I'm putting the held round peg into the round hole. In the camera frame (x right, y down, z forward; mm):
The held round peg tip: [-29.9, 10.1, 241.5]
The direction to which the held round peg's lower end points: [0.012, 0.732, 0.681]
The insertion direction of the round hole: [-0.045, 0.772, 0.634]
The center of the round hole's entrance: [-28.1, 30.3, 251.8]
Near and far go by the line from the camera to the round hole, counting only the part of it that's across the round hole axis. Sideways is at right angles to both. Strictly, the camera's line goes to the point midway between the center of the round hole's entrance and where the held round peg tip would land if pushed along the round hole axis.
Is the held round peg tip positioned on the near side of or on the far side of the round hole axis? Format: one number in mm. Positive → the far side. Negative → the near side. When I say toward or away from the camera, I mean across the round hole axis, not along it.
5
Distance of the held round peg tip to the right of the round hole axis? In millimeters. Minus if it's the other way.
-2
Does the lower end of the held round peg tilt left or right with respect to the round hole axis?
Right
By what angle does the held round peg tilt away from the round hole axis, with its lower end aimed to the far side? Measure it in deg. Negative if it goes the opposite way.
3
